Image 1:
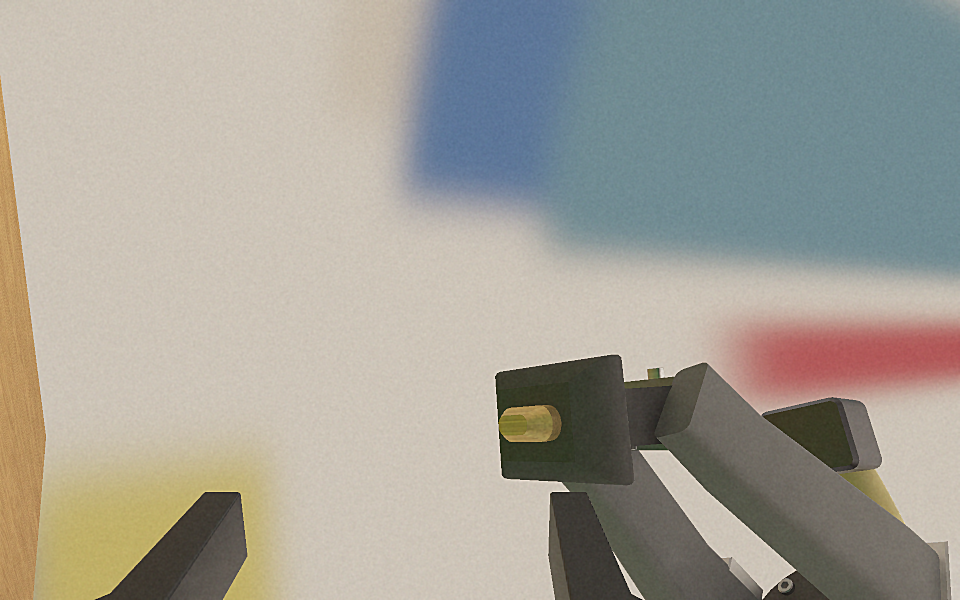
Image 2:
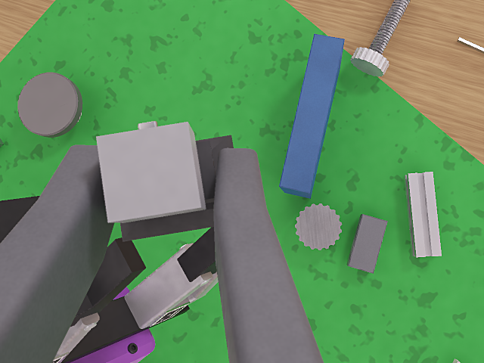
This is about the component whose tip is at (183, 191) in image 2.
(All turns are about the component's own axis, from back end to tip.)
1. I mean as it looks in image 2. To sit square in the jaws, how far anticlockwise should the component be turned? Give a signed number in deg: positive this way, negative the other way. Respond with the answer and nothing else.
-11
